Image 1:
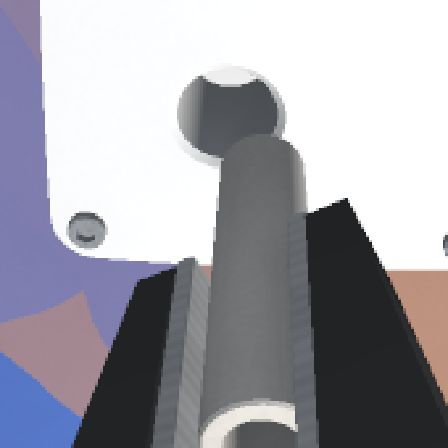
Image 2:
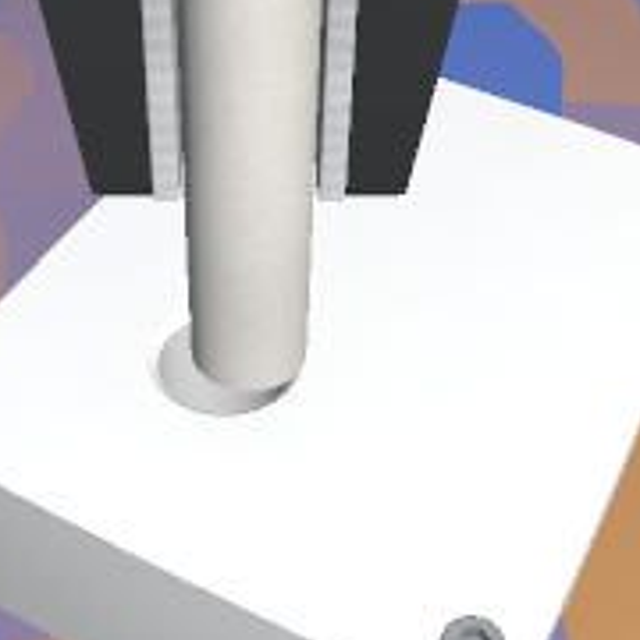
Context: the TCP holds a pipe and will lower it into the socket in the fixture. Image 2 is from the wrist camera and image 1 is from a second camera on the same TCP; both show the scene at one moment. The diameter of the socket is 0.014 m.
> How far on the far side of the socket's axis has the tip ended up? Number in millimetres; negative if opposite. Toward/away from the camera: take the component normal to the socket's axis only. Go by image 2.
-5.8
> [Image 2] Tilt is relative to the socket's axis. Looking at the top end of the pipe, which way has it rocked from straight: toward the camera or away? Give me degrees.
Away from the camera, 2°
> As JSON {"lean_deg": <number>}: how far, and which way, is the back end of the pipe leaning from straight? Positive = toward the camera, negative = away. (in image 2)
{"lean_deg": -2}
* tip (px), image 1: (262, 171)
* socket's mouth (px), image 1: (227, 118)
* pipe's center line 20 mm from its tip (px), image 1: (262, 258)
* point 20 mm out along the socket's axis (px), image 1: (223, 197)
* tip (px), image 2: (248, 348)
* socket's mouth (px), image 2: (225, 355)
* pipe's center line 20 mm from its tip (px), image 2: (248, 185)
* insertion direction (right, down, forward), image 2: [0.00, 0.70, 0.71]
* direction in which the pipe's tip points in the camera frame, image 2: [0.00, 0.73, 0.69]
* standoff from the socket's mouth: 7.4 mm
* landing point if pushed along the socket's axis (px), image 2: (248, 397)
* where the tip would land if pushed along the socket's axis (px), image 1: (261, 144)
